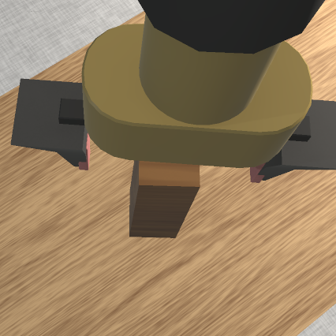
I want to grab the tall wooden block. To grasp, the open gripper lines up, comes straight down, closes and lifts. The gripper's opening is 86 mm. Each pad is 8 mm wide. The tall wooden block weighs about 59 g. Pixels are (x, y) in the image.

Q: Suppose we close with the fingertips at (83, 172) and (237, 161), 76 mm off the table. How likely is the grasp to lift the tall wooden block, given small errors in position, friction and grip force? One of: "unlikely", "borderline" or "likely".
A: likely
